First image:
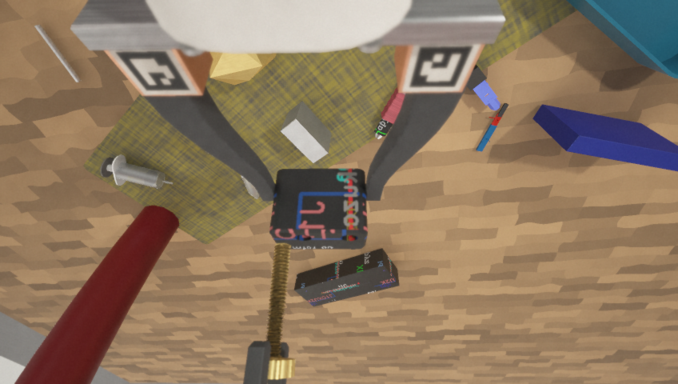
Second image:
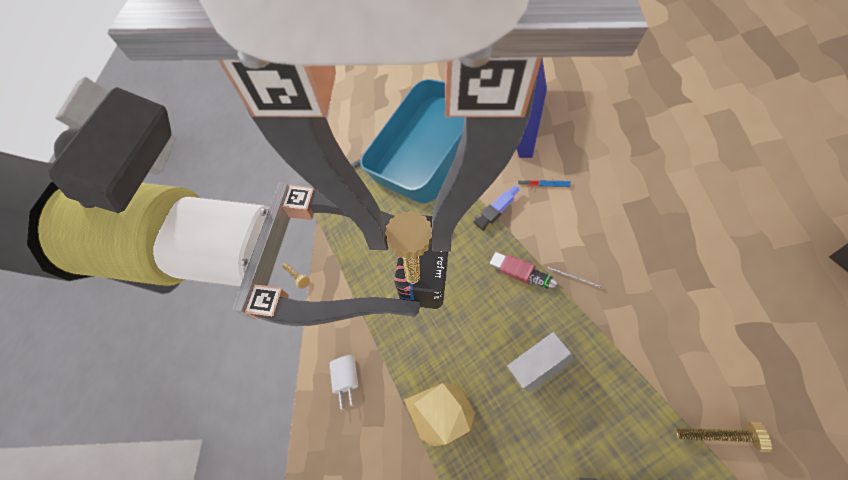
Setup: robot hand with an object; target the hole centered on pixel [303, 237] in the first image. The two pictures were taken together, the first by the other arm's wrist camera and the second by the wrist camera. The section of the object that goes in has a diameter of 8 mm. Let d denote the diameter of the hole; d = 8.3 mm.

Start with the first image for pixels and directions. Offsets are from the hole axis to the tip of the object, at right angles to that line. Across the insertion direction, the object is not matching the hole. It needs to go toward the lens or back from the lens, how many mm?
Toward the lens, 3.8 mm.

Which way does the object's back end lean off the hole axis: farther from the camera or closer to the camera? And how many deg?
Farther, 1°

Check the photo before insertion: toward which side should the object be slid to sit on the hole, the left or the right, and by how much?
The right, 9.4 mm

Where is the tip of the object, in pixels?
(282, 244)

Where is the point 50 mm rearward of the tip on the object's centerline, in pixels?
(271, 366)

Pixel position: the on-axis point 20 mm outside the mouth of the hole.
(300, 281)

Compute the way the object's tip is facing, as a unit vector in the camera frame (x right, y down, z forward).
[0.01, -0.89, 0.46]

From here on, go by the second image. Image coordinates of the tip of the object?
(412, 276)

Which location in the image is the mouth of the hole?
(411, 261)

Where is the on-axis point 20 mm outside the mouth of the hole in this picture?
(409, 246)

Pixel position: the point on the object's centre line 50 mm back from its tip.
(409, 234)

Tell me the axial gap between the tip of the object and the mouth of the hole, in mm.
2.9 mm

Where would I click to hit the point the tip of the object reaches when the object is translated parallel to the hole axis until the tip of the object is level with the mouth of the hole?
(412, 278)

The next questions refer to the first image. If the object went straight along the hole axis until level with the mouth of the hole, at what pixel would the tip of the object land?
(283, 239)
